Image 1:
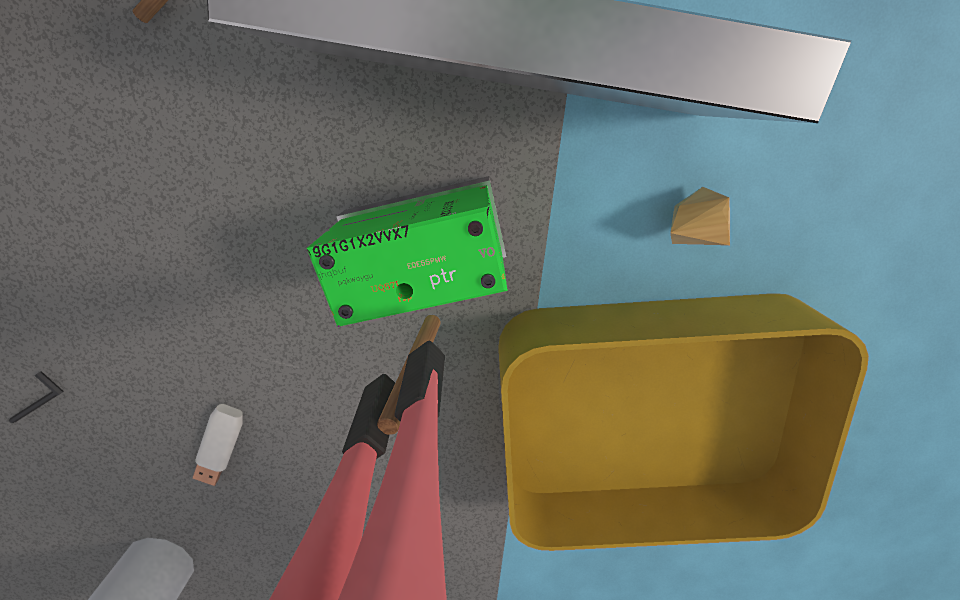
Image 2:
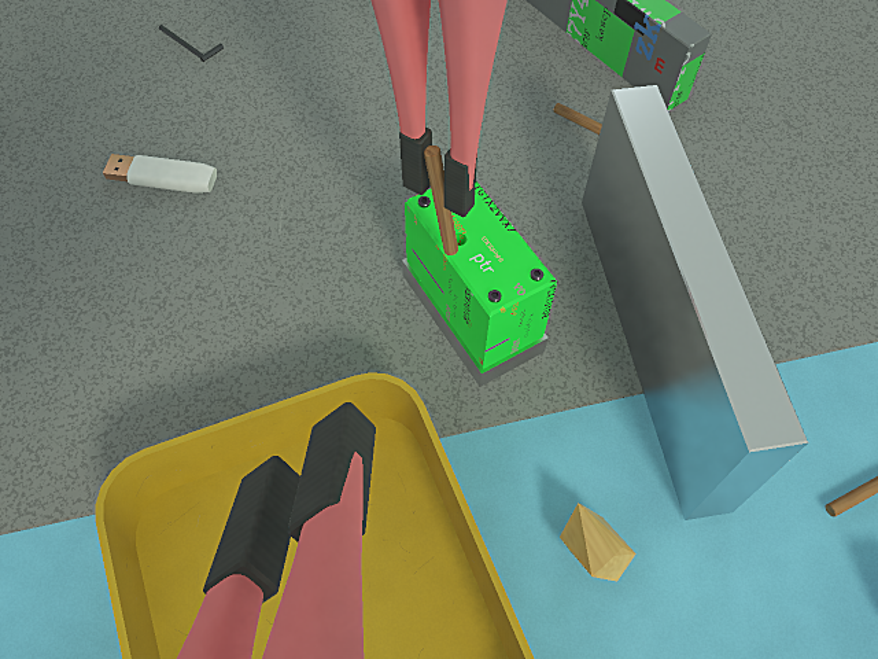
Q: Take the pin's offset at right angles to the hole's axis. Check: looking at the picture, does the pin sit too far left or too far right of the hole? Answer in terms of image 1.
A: Too far right
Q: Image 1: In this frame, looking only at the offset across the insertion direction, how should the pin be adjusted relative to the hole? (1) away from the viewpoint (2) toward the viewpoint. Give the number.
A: 2
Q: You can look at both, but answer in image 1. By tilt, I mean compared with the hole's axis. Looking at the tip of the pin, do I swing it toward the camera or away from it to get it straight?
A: Away
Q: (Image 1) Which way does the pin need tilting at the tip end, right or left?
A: Left
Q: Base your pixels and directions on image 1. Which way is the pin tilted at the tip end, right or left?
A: Right
